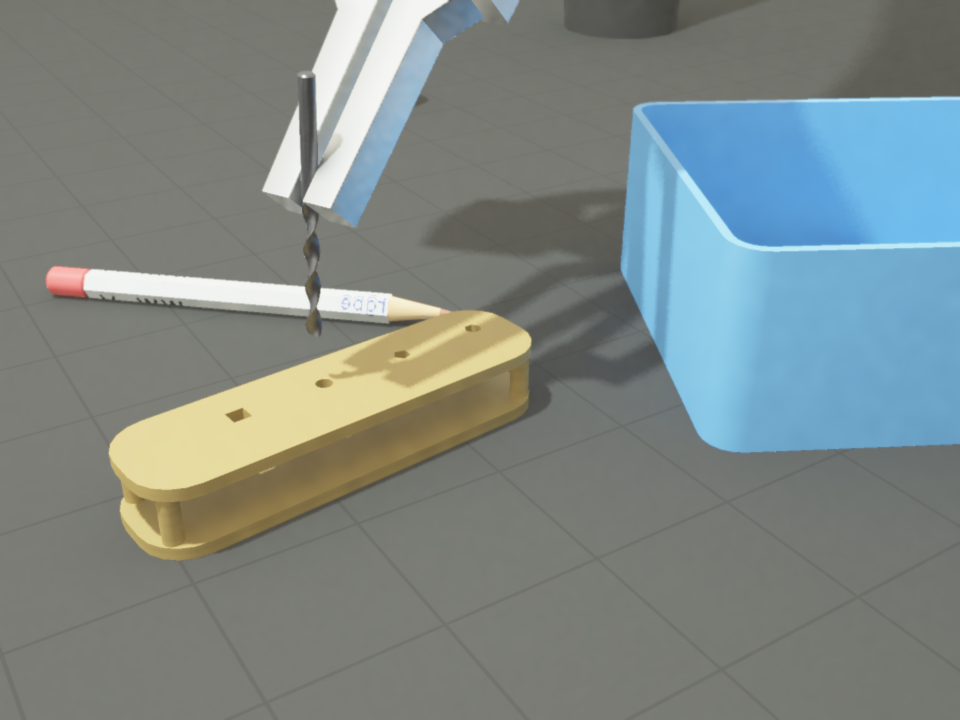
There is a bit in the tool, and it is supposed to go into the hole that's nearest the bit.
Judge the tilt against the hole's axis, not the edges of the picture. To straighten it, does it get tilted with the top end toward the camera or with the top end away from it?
Top away
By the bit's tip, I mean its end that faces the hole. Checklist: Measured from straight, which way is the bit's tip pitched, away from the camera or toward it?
The tip is pitched 2° away from the camera.
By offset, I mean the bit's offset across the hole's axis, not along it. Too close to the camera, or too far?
Too far.
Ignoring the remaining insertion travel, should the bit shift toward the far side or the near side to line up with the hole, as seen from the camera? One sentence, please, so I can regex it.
It should shift toward the near side.
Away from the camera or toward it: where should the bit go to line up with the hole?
Toward it
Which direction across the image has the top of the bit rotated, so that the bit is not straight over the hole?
Right
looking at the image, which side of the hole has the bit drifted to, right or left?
left
